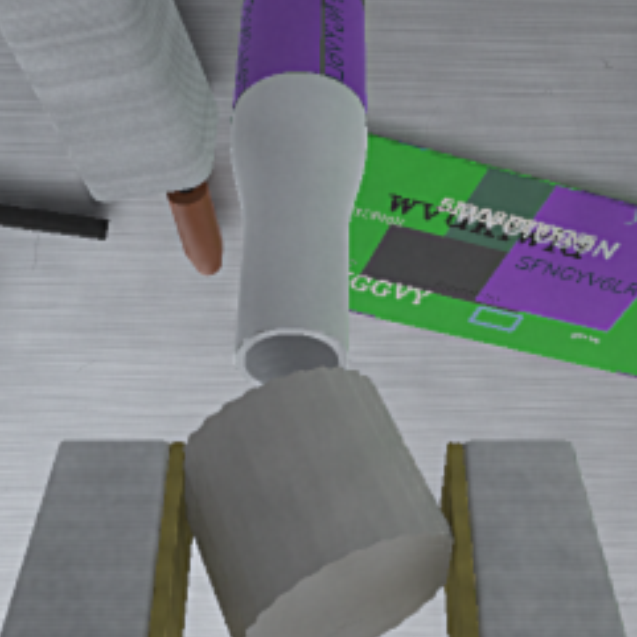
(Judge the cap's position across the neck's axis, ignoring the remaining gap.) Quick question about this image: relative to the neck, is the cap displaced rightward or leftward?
It's displaced leftward.
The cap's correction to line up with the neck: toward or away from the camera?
Away
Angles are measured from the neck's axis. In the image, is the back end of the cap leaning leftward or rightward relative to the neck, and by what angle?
Rightward, 24°
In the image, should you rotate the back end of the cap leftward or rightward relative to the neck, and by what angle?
Leftward, 24°
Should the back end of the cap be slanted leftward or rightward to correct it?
It should be slanted leftward.
